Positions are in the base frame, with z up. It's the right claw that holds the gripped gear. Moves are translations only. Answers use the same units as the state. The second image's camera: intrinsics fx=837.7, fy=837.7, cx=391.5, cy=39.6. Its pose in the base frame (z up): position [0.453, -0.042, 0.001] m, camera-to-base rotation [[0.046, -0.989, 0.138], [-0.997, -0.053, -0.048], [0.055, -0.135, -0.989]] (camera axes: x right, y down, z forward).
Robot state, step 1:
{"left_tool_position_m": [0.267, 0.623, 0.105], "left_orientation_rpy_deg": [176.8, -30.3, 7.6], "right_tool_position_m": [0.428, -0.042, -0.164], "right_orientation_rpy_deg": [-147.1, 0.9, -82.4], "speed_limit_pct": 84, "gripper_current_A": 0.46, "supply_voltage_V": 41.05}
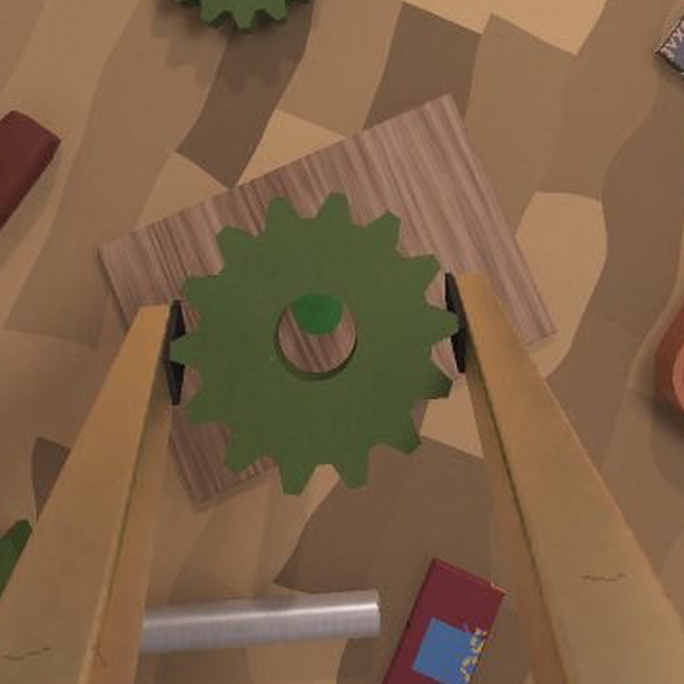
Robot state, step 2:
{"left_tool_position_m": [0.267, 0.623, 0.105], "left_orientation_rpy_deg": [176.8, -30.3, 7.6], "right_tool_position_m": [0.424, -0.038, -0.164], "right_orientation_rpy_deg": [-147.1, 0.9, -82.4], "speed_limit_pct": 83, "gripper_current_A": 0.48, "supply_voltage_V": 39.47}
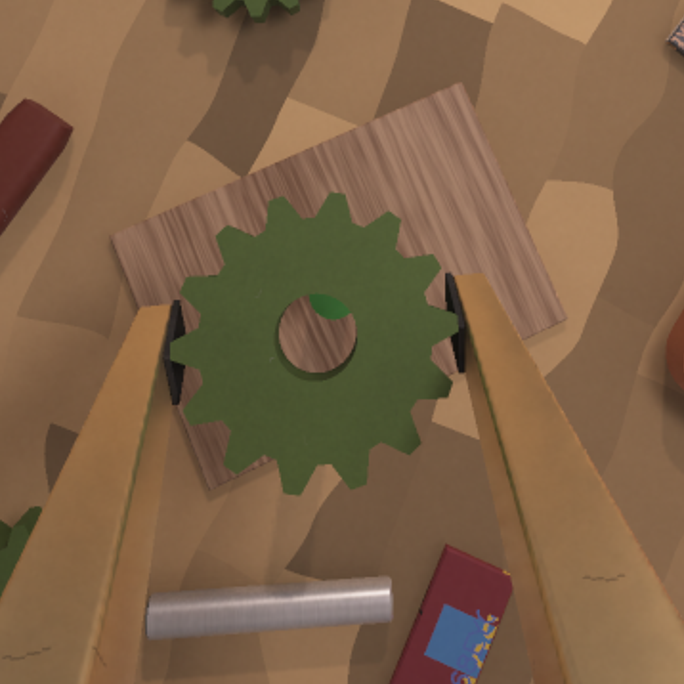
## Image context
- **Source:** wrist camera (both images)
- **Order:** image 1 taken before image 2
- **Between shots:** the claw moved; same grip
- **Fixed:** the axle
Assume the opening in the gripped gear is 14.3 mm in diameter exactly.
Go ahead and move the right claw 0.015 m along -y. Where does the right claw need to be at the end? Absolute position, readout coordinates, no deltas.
[0.424, -0.053, -0.164]
